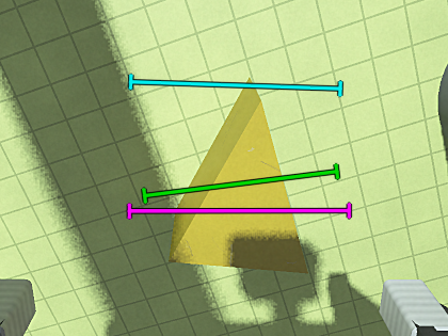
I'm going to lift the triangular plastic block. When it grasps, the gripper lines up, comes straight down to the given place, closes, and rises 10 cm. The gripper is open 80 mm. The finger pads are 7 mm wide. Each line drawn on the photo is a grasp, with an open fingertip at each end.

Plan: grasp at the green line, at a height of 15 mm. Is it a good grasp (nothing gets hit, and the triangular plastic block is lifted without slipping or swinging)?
Yes.
